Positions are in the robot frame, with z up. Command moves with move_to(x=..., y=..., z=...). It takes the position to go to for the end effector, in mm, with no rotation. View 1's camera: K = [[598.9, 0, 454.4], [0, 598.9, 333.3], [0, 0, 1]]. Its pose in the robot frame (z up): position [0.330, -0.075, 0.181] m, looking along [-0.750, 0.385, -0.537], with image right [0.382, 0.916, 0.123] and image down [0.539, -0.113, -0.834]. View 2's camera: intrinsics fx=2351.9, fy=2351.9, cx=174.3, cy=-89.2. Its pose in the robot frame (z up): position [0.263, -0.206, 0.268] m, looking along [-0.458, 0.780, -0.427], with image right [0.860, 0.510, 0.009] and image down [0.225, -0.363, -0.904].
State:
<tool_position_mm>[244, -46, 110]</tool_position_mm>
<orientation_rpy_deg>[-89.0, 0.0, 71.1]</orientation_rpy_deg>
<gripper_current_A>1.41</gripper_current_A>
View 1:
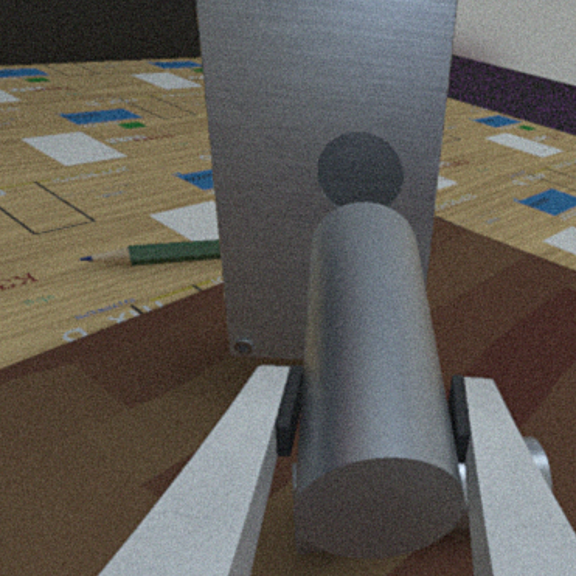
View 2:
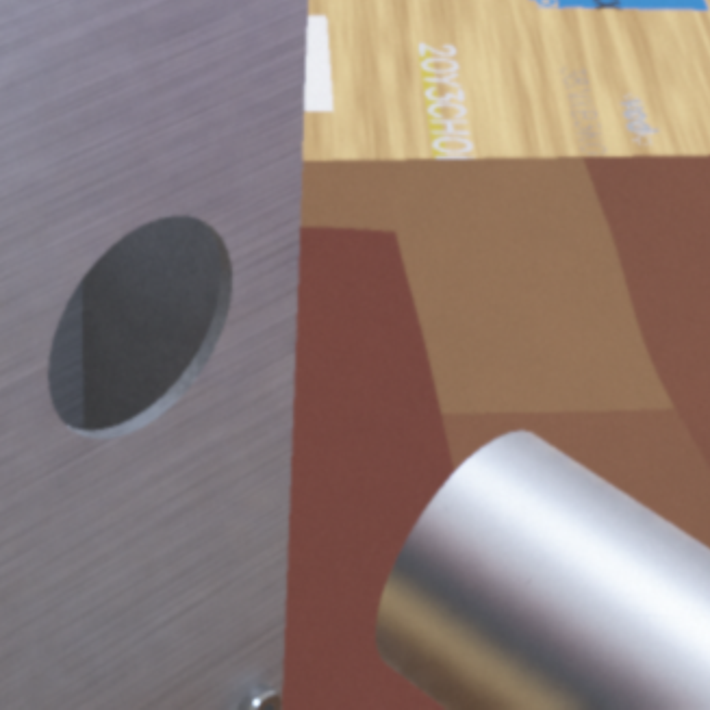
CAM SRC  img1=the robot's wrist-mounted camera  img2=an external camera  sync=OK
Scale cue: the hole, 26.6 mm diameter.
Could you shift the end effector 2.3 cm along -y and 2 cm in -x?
move_to(x=224, y=-69, z=110)
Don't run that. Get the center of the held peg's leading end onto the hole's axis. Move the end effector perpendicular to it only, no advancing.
move_to(x=243, y=-49, z=114)
